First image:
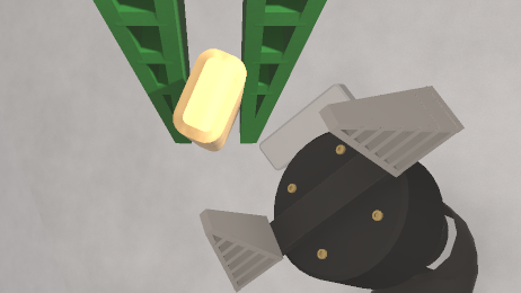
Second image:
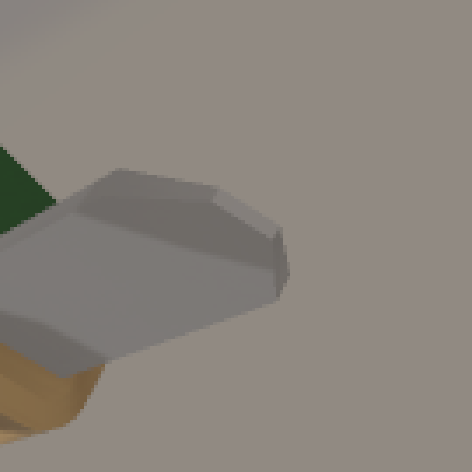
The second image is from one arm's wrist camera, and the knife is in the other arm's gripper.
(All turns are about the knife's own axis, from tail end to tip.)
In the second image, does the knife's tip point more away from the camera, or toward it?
Toward

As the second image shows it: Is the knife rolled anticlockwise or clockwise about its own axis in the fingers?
Anticlockwise
